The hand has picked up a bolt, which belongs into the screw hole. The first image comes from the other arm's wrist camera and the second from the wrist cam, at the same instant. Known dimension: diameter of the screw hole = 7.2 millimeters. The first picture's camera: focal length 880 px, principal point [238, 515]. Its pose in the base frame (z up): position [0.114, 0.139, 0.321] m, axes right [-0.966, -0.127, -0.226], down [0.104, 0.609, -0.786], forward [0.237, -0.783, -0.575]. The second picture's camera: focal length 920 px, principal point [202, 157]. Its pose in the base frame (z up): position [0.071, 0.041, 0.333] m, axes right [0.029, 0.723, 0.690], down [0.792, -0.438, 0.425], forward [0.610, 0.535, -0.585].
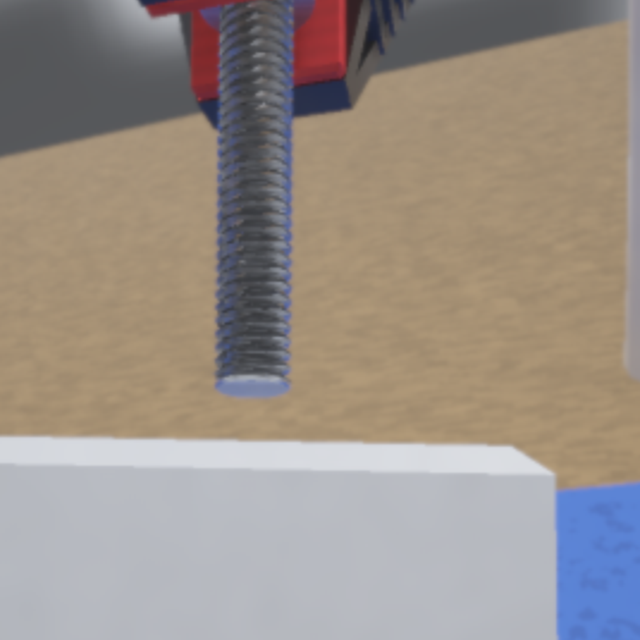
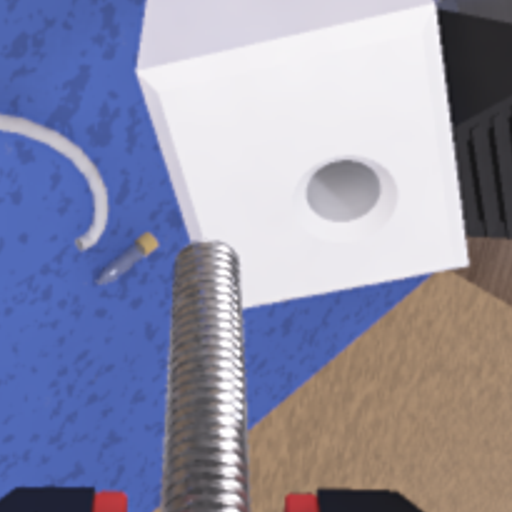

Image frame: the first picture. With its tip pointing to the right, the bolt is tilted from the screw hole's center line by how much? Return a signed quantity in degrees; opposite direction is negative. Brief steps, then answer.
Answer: Tip at [252, 389]
30 mm back along its center line: [256, 21]
If it were straight, that would be at [261, 20]
The difference has a component of 5.1 px to the left
At about 12.54 px/mm, that's 5.1 / 12.54 = 0.4 mm
Its tail end leans asin(0.4 / 30) = 1° that way, so its tip points to the right
Final answer: 1
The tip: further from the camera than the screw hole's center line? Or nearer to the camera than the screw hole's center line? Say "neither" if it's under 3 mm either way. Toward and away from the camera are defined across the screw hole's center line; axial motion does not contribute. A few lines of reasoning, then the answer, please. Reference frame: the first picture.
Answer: The first picture: tip at [252, 389], screw hole at [213, 468]
The second picture: tip at [207, 263], screw hole at [345, 200]
Let g be the gap along the axis, d the offset away from the first picture's camera, and s the offset to the right in the first picture
s ≈ 2.5 mm
In the first picture it looks 6.1 mm out along the axis: 0.99 g - 0.15 d = 6.1
In the second picture it looks -12.9 mm across the axis (right is positive): -1.0 d - 0.03 s = -12.9
Solving: g = 8.1 mm, d = 12.8 mm
Final answer: Further
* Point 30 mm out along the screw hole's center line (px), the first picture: [226, 6]
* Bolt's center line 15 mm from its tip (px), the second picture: [206, 392]
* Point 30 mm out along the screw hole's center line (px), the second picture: [401, 453]
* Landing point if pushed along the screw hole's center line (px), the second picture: [207, 210]
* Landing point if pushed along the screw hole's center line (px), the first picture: [250, 496]
